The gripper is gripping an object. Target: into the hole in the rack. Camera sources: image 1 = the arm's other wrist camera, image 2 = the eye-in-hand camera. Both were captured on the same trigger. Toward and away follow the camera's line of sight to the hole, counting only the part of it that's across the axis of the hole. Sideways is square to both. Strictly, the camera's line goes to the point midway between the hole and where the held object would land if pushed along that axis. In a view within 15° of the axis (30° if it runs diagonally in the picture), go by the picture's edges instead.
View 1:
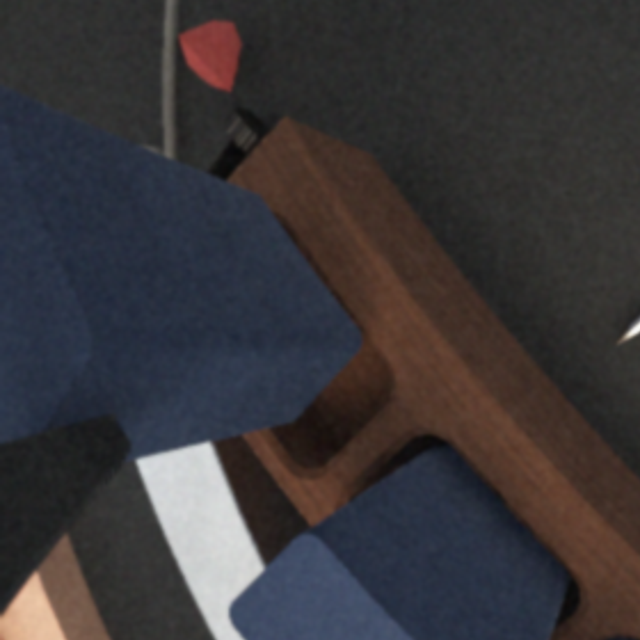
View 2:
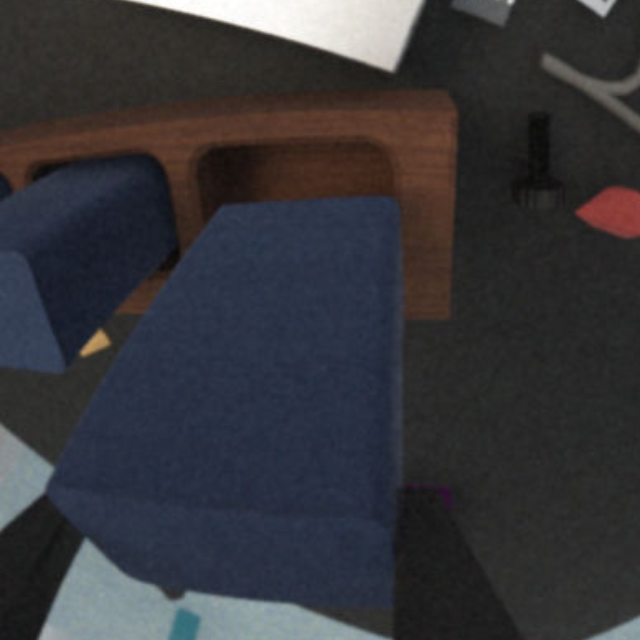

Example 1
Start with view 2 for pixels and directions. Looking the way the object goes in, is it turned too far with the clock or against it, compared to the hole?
Against it
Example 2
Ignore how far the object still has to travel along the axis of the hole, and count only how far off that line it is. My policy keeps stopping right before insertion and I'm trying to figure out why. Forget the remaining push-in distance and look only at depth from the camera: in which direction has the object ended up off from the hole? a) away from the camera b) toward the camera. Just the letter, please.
a
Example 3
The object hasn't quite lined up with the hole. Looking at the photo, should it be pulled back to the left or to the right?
It should be pulled back to the left.
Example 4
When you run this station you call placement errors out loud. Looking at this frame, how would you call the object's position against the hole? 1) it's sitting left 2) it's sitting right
2
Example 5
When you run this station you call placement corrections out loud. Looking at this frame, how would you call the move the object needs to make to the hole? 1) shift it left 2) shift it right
1
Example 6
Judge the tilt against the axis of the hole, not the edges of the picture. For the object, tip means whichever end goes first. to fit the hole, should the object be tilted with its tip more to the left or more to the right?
right
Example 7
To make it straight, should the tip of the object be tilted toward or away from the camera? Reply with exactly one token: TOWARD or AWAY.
AWAY
